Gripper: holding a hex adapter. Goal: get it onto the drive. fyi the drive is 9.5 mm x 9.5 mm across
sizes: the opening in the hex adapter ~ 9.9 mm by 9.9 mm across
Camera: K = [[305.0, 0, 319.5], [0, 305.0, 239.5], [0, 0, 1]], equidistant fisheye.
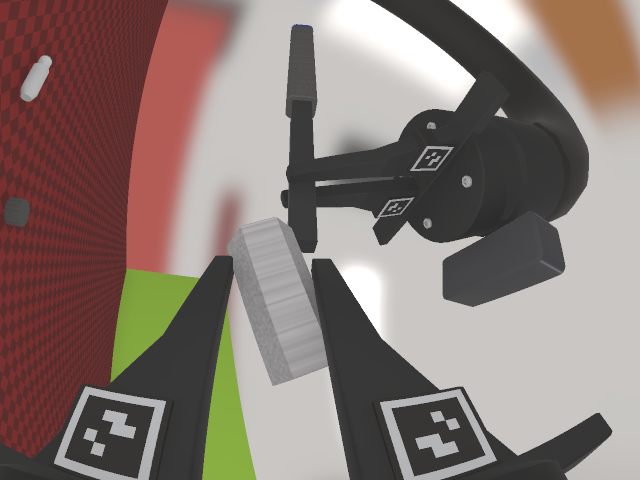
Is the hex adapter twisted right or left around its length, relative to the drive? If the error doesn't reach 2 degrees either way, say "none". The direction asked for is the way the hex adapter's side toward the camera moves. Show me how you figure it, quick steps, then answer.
Across its leading end, its midline runs from (228, 244) to (289, 227)
Matched to the drive, that would run from (228, 244) to (289, 227)
So it's rolled about 0°
Answer: none
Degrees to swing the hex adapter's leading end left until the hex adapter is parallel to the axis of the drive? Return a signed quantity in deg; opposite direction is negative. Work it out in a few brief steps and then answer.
Leading end at (259, 236)
30 mm back along its center line: (294, 334)
If it were straight, that would be at (255, 340)
The difference has a component of 39.3 px right
At about 3.91 px/mm, that's 39.3 / 3.91 = 10.1 mm
Its rear end leans asin(10.1 / 30) = 20° that way, so its leading end points left
Answer: -20
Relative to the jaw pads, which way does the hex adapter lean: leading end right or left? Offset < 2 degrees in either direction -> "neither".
Left
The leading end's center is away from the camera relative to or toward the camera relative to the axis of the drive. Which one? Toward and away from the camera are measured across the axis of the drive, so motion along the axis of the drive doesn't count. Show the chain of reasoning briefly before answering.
Leading end at (259, 236), drive at (302, 246)
Gap along the axis ≈ 3.6 mm
Pushed straight on, it lands at (259, 225)
Its miss has a component of 20.4 px toward the camera
Scale that way ≈ 1.49 px/mm
Offset = 20.4 / 1.49 = 13.7 mm
Answer: Toward
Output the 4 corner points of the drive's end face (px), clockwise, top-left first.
(288, 239), (318, 240), (314, 253), (287, 252)
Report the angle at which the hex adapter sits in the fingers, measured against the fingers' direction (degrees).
40
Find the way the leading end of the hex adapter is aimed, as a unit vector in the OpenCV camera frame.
[-0.37, -0.84, 0.39]
